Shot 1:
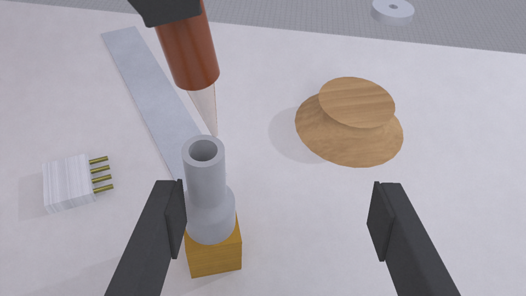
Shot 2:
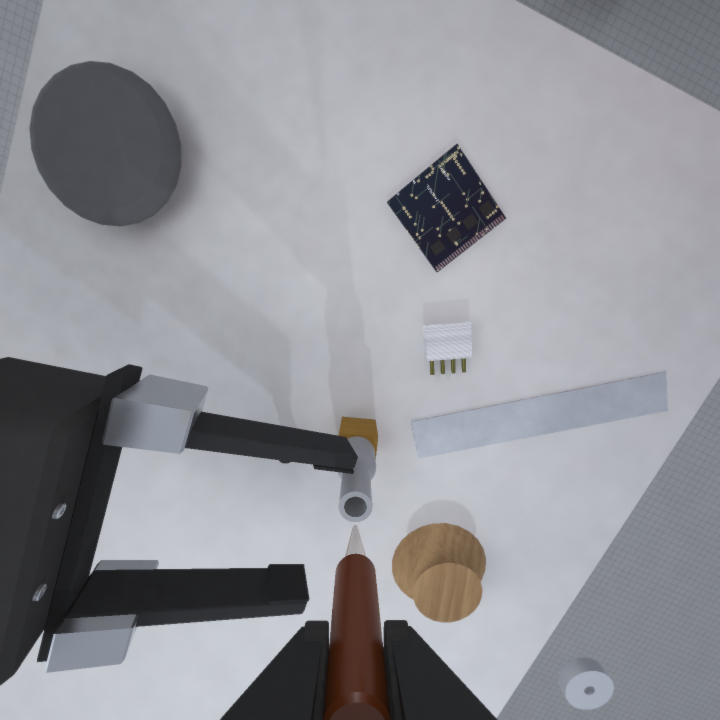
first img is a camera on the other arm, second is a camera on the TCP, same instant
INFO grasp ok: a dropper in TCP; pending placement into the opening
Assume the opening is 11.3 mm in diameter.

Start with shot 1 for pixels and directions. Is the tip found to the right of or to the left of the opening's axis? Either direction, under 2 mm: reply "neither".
Right
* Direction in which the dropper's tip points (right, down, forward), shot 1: [0.10, 0.64, 0.76]
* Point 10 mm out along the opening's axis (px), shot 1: [201, 132]
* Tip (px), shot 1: [215, 135]
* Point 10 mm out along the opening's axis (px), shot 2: [355, 521]
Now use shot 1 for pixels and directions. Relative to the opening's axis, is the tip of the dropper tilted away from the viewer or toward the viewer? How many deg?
0°
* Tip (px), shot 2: [355, 527]
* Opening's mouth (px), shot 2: [355, 507]
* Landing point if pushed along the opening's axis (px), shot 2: [355, 516]
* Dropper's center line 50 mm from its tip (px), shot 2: [355, 628]
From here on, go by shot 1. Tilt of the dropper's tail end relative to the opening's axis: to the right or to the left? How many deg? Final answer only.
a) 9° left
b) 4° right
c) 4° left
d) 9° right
a
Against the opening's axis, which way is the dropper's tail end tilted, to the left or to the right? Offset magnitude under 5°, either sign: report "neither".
Left
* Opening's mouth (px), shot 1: [203, 150]
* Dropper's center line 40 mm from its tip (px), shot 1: [187, 45]
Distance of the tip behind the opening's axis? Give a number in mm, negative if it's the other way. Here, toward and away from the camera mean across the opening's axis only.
0.7
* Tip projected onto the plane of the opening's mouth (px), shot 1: [215, 147]
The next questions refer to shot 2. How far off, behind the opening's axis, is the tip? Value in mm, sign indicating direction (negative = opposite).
5.1
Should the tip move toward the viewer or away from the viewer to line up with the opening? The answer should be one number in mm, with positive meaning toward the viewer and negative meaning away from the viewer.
5.1
